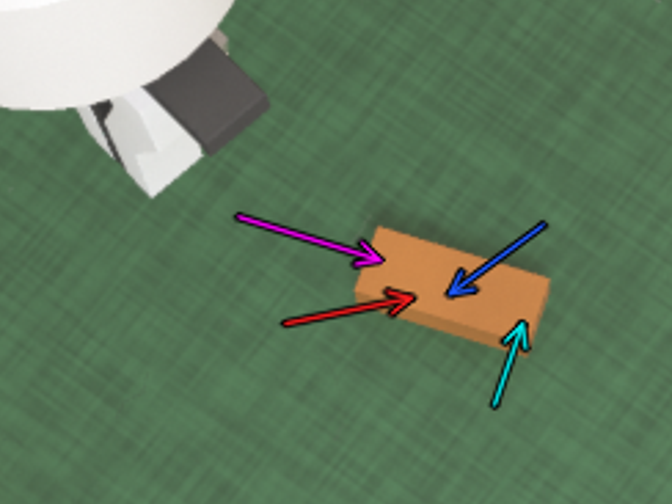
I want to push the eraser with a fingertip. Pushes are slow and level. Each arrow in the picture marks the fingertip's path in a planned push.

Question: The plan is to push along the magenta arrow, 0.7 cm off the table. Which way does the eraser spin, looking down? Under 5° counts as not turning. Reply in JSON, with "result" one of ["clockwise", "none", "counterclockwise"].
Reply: {"result": "none"}
